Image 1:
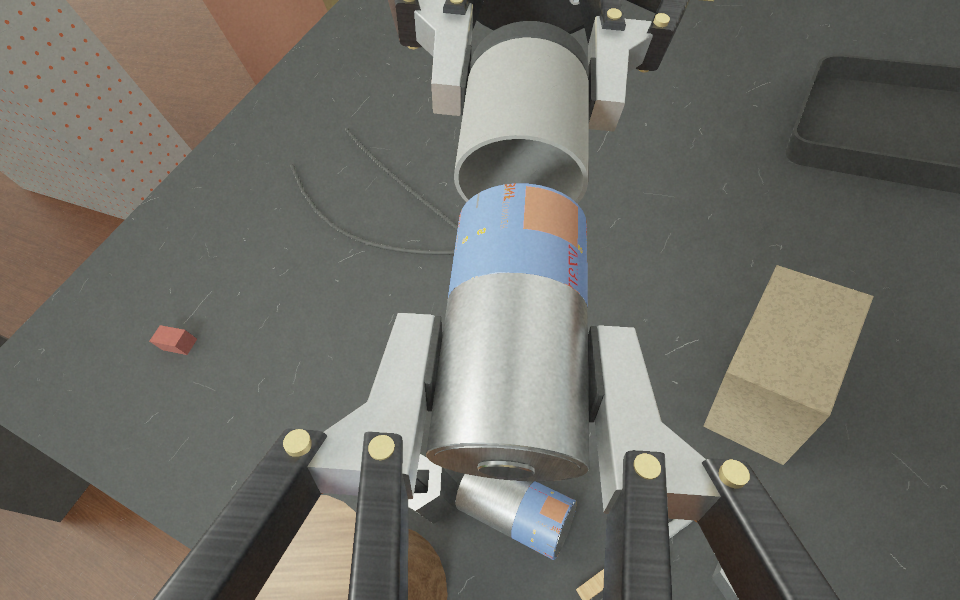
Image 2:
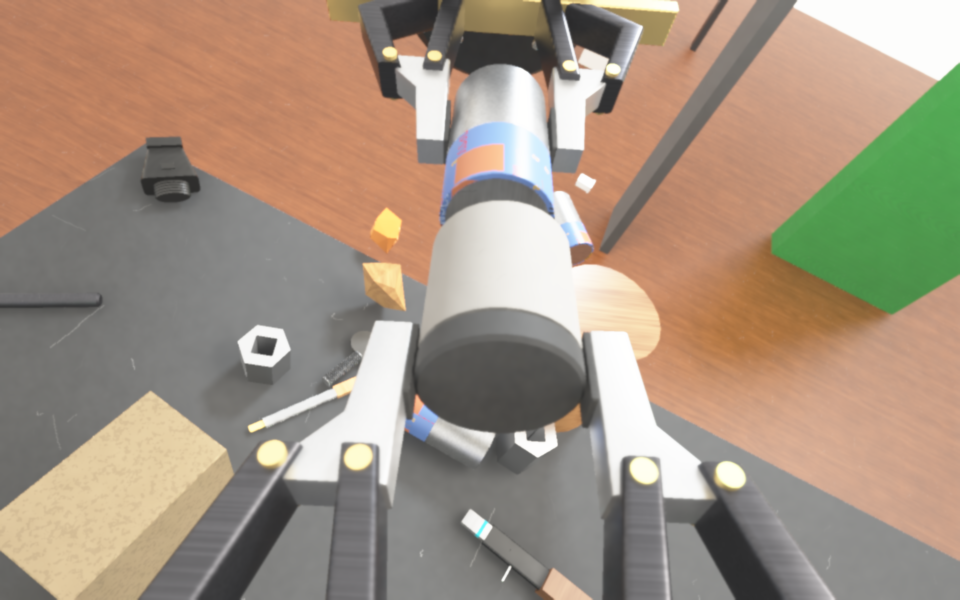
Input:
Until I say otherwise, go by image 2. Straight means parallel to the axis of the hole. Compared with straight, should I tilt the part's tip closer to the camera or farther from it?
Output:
Closer to the camera.

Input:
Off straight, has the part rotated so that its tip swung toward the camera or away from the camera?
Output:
Away from the camera

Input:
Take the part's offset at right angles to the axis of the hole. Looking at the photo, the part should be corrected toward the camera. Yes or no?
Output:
No

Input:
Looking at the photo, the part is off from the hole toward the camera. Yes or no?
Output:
Yes

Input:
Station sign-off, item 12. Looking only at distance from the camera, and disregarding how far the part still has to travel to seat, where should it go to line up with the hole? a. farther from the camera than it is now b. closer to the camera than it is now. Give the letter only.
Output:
a

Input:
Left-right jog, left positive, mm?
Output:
-1.3 mm

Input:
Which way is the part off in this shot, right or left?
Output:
It's off to the left.
